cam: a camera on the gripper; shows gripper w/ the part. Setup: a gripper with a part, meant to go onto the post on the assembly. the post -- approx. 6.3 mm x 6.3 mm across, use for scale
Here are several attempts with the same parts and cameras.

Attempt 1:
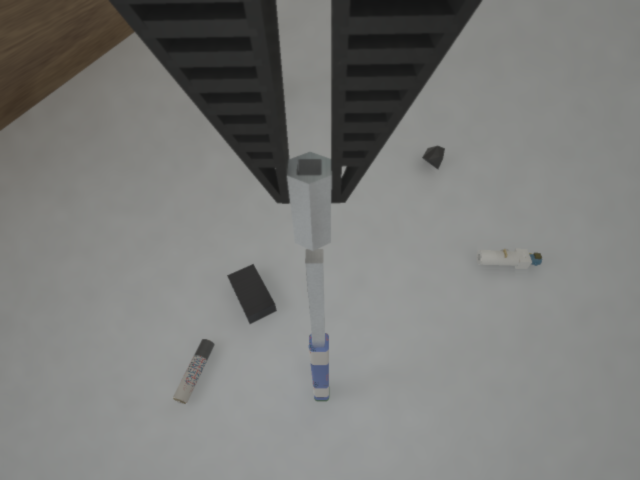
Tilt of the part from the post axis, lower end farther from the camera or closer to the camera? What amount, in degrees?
0°
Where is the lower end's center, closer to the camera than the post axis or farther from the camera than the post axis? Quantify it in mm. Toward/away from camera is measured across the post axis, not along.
0.0 mm
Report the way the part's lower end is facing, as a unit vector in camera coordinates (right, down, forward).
[0.02, 0.63, 0.78]

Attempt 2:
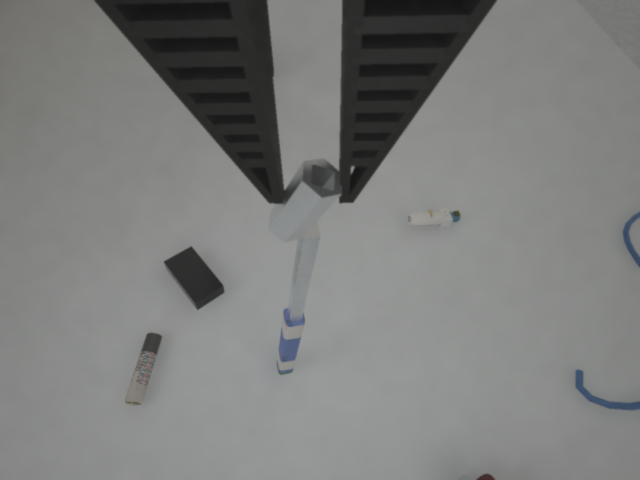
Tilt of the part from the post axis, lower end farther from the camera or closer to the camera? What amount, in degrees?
6° farther
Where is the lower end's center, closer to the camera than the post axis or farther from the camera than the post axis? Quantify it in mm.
2.6 mm closer
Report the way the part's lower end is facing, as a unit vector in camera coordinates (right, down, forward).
[-0.42, 0.42, 0.80]

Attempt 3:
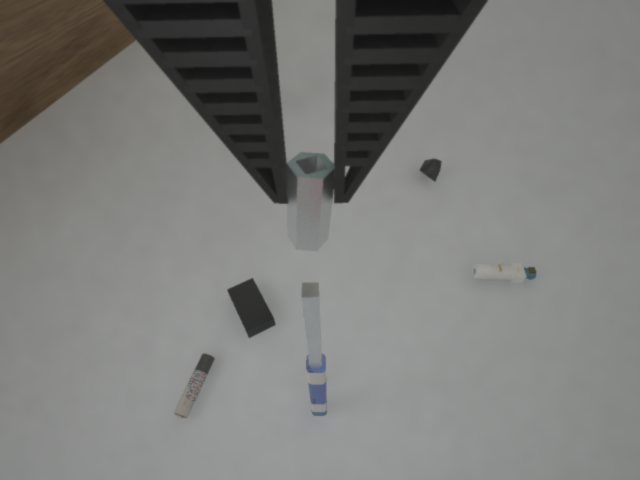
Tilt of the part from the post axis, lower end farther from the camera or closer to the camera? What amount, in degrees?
4° closer
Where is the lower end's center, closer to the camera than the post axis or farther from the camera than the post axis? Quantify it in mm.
5.1 mm farther
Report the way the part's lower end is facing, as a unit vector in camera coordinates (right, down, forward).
[-0.06, 0.69, 0.73]

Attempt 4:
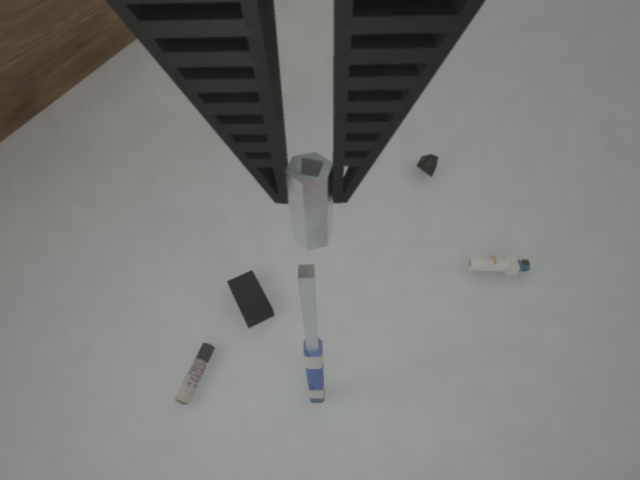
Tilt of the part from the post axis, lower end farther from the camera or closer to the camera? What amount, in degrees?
0°
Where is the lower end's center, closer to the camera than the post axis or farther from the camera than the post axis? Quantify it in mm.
2.9 mm closer
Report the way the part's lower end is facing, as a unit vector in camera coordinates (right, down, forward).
[0.02, 0.63, 0.78]

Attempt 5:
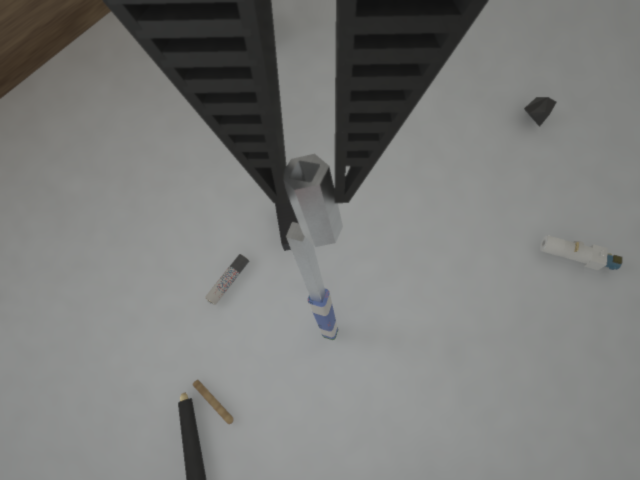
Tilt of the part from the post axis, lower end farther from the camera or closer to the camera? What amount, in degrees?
8° closer
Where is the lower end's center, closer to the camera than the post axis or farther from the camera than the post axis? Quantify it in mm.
4.8 mm closer
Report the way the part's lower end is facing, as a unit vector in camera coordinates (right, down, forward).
[0.18, 0.54, 0.82]

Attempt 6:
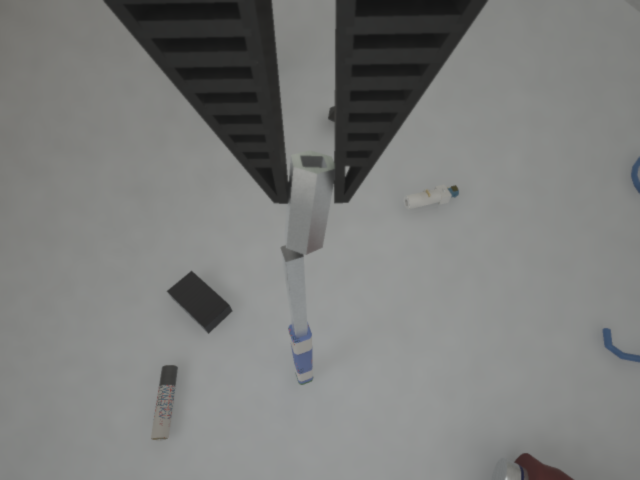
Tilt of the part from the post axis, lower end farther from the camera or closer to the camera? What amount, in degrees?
16° closer
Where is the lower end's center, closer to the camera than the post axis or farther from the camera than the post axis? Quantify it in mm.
0.9 mm farther
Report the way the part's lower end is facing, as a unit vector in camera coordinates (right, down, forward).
[-0.13, 0.77, 0.63]
